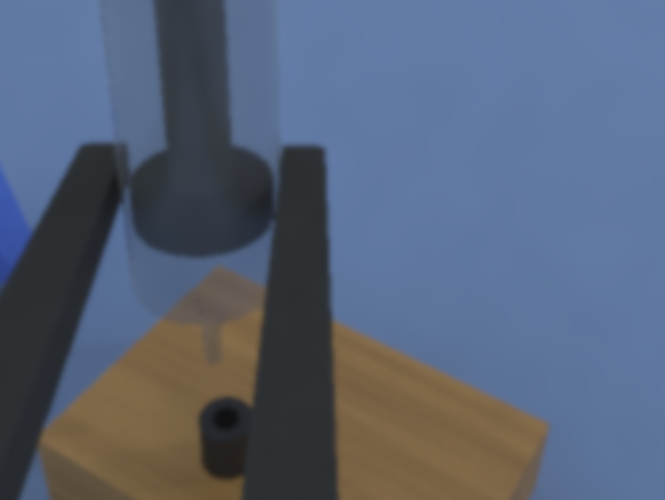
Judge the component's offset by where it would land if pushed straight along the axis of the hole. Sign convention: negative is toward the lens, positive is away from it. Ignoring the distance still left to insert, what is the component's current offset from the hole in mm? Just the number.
10
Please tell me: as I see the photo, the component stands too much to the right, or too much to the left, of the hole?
Too much to the left
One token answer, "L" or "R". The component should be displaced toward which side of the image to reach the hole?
R
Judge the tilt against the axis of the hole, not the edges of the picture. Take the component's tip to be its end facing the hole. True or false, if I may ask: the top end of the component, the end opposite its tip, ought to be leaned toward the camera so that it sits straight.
True
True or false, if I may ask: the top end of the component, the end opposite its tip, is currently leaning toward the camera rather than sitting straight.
False
